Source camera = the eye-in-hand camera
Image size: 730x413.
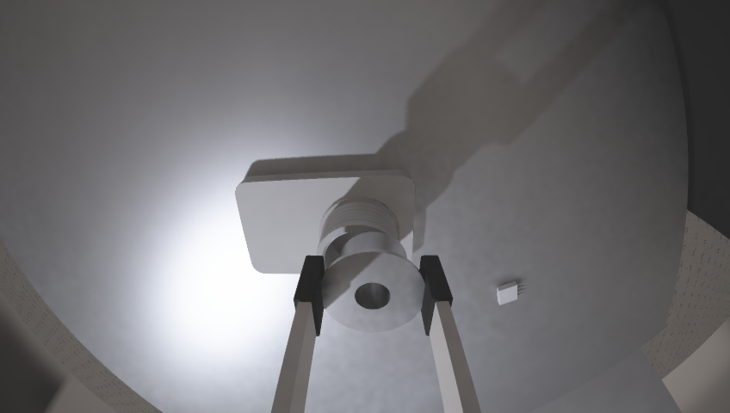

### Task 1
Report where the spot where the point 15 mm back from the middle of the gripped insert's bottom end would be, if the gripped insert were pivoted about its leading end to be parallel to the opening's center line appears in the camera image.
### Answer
[374, 282]
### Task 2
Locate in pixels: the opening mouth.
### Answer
[358, 262]
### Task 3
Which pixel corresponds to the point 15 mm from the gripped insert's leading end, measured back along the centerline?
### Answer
[372, 282]
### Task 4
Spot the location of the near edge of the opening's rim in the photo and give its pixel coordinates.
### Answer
[357, 233]
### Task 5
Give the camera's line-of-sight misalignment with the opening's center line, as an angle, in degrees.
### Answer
35
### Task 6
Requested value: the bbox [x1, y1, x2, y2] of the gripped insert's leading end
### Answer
[339, 231, 407, 287]
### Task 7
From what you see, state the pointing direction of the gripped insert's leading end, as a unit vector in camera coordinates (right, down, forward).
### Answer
[0.03, -0.42, 0.91]
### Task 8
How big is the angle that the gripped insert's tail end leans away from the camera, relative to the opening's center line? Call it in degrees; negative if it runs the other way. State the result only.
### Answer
-1
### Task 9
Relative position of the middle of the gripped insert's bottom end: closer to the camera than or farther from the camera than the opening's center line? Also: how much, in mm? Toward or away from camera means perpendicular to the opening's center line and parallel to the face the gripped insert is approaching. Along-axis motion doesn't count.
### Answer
6 mm closer
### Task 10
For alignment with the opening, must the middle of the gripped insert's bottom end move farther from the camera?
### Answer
yes
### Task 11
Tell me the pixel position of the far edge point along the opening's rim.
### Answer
[358, 288]
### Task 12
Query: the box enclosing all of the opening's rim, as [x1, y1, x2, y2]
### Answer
[324, 233, 391, 288]
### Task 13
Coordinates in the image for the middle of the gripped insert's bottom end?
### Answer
[373, 261]
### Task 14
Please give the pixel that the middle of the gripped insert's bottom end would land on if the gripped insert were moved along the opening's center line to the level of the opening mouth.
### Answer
[373, 252]
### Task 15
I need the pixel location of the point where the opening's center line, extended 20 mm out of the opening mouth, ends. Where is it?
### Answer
[357, 289]
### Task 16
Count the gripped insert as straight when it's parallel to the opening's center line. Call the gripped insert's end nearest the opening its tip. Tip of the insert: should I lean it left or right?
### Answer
Left.
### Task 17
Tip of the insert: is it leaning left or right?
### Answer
Right.
